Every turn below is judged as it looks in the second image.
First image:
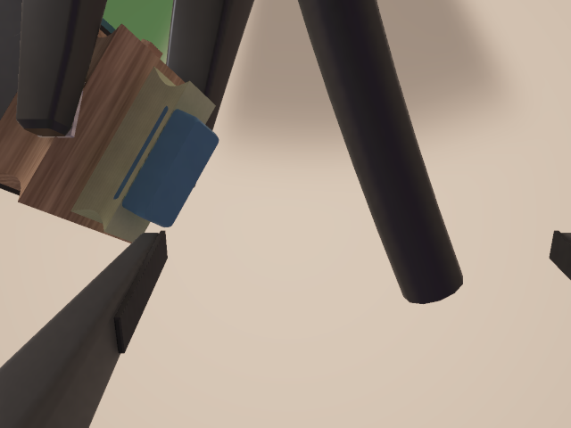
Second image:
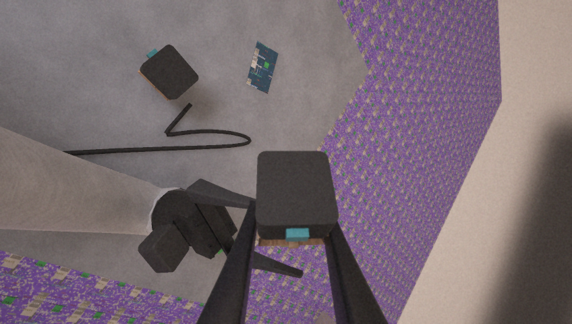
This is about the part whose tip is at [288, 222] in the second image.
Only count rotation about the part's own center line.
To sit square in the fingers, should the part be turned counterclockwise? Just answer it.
No
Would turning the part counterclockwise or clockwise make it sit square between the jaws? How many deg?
Clockwise, 4°
